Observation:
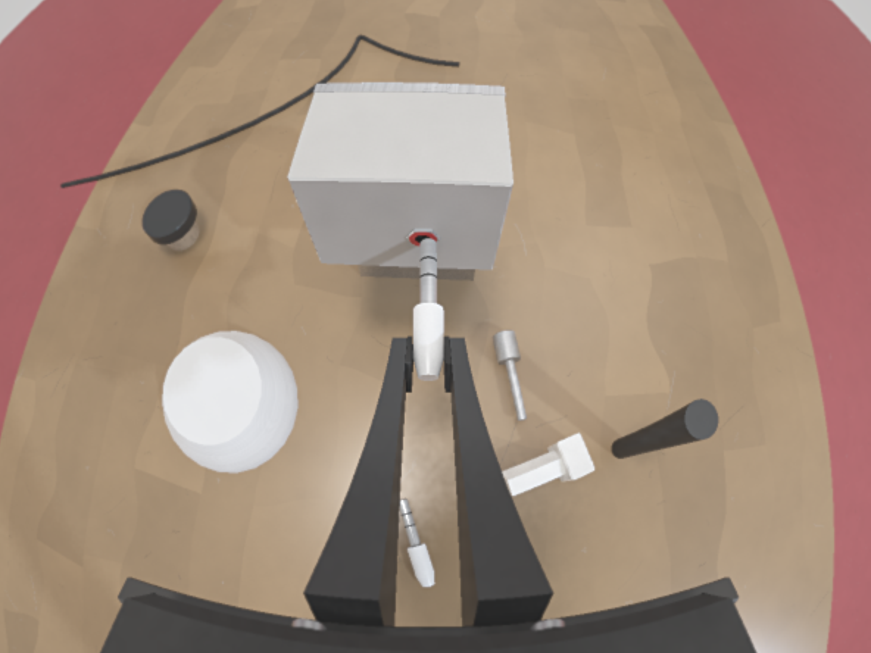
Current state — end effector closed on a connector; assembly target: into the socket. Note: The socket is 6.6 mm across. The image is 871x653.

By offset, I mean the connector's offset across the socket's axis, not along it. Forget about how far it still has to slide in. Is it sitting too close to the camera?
Yes
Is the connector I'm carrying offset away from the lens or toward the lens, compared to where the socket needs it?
It's offset toward the lens.
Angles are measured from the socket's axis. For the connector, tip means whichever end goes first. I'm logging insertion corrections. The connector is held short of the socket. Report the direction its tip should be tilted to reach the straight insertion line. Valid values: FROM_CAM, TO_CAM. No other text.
TO_CAM
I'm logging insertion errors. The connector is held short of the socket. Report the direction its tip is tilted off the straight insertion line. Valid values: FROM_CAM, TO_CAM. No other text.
FROM_CAM
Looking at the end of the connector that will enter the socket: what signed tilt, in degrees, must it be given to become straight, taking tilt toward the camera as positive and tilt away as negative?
3.0°
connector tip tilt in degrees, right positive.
-2.4
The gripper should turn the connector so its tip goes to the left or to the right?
So the tip goes to the right.
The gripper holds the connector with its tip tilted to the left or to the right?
The tip is tilted to the left.
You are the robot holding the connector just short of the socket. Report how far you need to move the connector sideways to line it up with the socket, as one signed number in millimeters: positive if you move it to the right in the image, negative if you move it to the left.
-2.2 mm
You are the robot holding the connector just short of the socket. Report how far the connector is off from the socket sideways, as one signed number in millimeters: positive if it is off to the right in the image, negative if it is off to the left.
+2.2 mm
